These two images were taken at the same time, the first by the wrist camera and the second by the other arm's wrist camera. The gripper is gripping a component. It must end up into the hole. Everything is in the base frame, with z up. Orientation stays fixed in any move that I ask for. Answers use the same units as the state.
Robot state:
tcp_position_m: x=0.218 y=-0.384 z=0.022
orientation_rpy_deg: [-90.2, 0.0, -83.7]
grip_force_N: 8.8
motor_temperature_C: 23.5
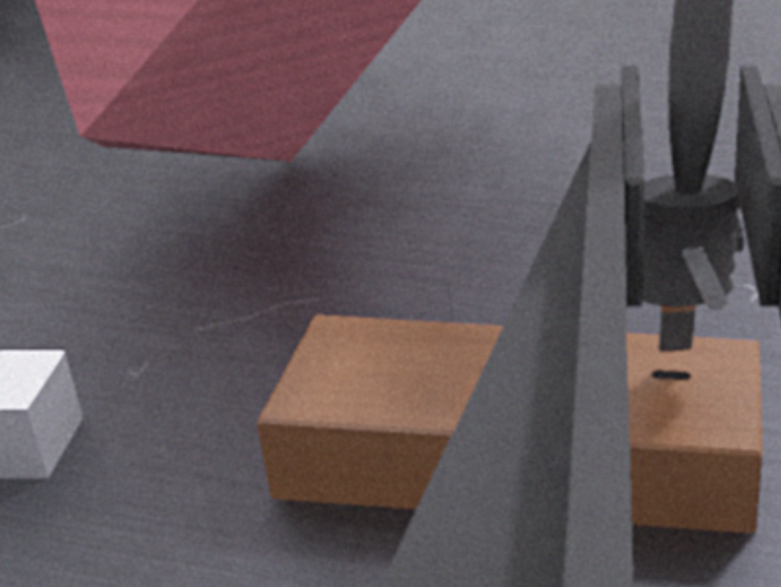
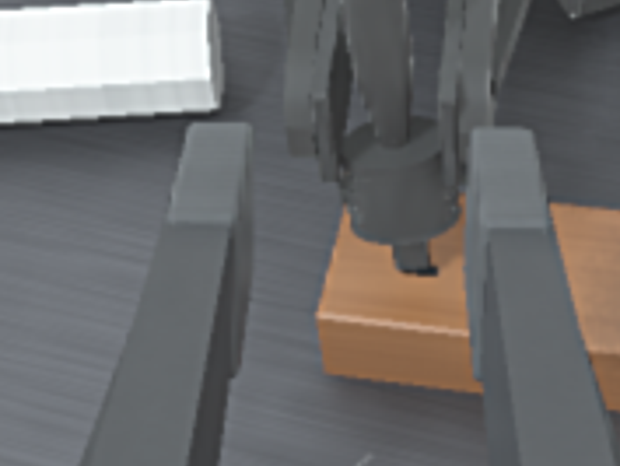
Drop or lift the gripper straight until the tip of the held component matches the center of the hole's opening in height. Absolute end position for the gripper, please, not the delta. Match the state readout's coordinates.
x=0.218 y=-0.384 z=0.019

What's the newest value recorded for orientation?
[-90.2, 0.0, -83.7]
